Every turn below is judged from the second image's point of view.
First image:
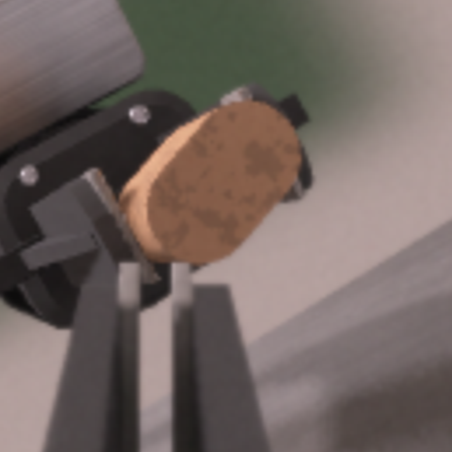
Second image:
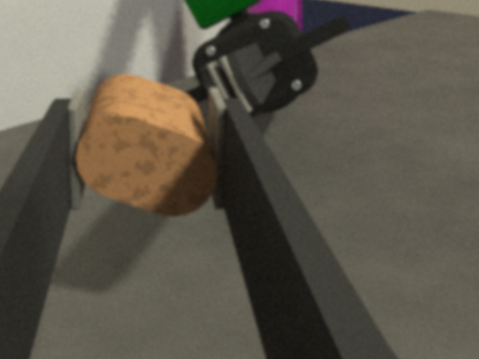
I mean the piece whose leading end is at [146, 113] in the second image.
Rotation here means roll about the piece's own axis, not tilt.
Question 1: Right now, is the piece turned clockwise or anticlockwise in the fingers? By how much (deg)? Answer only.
19.6° clockwise

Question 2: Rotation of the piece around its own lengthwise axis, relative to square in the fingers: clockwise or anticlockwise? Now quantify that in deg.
19.6° clockwise

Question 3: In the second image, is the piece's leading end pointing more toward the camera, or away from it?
away
